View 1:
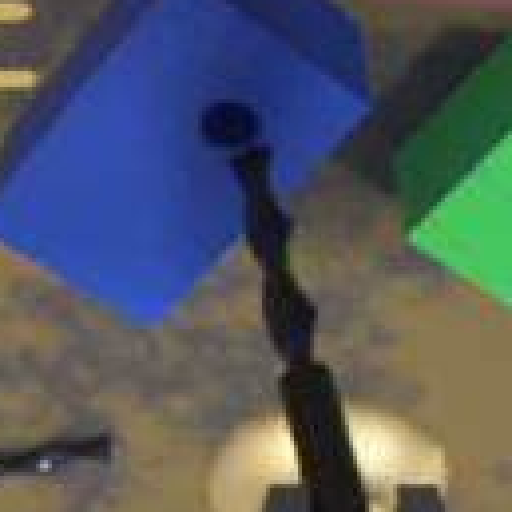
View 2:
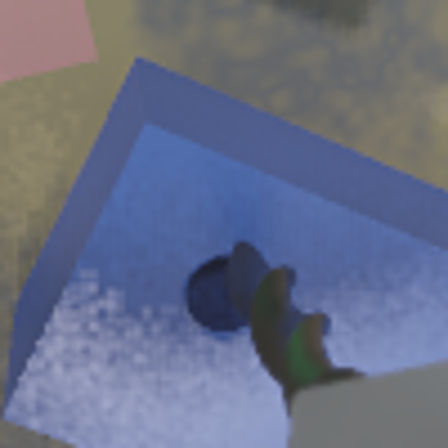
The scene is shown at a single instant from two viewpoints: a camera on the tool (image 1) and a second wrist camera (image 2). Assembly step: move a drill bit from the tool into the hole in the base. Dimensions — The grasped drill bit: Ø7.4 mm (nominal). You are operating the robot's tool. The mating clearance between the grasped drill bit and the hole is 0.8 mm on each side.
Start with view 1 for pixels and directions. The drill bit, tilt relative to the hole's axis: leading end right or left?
Left
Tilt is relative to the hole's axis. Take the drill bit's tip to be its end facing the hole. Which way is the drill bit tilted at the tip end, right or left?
Left
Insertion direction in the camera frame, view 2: [-0.17, -0.17, 0.97]
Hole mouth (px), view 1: (229, 127)
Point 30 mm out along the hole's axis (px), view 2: (257, 432)
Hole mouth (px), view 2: (226, 297)
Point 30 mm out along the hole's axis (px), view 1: (222, 241)
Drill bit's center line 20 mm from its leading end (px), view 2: (281, 317)
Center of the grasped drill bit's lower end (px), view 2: (253, 269)
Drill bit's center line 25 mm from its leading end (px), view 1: (276, 258)
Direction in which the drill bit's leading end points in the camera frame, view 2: [-0.19, -0.01, 0.98]
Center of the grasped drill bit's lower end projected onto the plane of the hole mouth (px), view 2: (250, 260)
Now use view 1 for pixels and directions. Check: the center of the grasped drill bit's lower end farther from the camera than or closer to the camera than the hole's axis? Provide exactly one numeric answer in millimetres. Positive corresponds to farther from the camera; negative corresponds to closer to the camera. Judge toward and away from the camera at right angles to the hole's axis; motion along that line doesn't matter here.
3.4
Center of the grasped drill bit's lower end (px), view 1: (251, 155)
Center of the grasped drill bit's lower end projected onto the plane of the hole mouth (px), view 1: (251, 146)
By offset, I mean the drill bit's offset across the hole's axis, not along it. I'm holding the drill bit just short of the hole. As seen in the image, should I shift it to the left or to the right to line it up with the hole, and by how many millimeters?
To the left, 3.7 mm
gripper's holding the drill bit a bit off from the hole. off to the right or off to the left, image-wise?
to the right
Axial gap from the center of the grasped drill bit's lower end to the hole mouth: 2.7 mm
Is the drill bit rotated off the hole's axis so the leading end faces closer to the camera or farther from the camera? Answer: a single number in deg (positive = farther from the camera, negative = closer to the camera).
-3
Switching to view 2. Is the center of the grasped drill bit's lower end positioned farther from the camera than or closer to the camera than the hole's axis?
Closer
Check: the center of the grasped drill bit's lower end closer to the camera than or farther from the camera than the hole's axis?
Closer
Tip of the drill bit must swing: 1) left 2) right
2
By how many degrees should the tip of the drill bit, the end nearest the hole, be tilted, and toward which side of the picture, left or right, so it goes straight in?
4° to the right
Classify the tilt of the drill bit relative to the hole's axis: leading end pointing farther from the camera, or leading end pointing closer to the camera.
Farther
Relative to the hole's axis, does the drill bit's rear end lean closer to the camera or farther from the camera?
Closer
